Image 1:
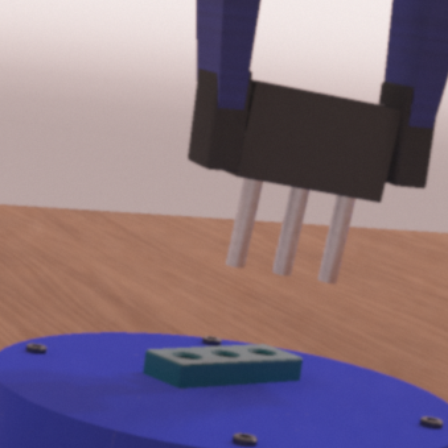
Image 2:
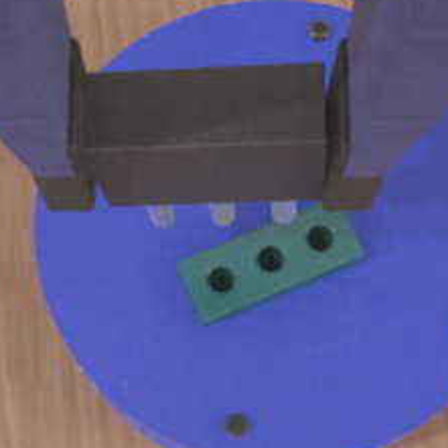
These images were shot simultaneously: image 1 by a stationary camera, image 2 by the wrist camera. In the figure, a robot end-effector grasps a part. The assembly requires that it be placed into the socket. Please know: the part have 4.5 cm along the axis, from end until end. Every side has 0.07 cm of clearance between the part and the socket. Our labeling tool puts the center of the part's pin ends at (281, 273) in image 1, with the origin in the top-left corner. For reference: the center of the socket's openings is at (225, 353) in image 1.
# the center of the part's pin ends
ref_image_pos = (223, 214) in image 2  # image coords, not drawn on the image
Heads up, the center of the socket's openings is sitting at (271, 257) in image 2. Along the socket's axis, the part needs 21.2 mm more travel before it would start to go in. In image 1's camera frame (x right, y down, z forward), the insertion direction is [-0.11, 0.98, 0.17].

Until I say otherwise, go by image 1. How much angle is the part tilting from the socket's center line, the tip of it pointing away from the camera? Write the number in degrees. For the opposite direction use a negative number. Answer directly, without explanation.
-2
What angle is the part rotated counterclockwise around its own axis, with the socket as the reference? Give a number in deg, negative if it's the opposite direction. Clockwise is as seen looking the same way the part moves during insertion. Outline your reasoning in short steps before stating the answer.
Across its tip, its midline runs from (226, 264) to (335, 283)
Matched to the socket, that would run from (238, 269) to (322, 278)
So it's rolled about 24° clockwise
Answer: -24
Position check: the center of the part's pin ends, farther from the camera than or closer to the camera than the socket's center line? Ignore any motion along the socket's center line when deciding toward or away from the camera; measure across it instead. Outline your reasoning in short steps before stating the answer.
Image 1: tip at (281, 273), socket at (225, 353)
Image 2: tip at (223, 214), socket at (271, 257)
Let g be the gap along the axis, d the offset away from image 1's camera, and s the offset to the right in image 1
s ≈ 10.9 mm
In image 1 it looks 21.1 mm out along the axis: 0.98 g + 0.21 d = 21.1
In image 2 it looks 6.4 mm out along the axis: 0.33 g - 0.94 d + 0.11 s = 6.4
Solving: g = 21.1 mm, d = 1.9 mm
Answer: farther
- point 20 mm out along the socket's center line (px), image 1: (235, 274)
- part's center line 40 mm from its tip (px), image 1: (316, 112)
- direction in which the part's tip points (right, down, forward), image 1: [-0.19, 0.97, 0.14]
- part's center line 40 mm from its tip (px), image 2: (205, 120)
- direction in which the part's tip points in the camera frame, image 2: [0.09, 0.18, 0.98]
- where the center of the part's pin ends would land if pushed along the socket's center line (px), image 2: (221, 250)
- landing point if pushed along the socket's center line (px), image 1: (270, 358)
